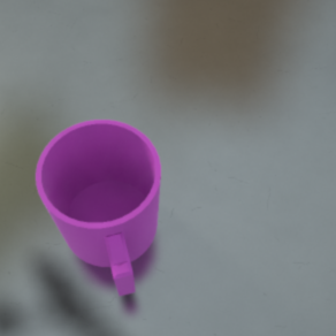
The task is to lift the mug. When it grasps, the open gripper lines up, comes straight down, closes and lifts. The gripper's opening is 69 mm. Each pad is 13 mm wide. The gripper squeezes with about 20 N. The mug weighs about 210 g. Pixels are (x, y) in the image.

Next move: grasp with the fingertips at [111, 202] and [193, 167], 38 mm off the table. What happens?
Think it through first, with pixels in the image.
Way in: clear.
The fingers overlap it by 44 mm from their tips.
Width at the pads: 5 mm
Once gripped, the pads press on it head-on.
Weight: about 210 g
Center of mass: [107, 209], 39 mm horizontally from the middle of where it's gripped
The pads can hold that.
Answer: It's held firmly, and lifts cleanly.
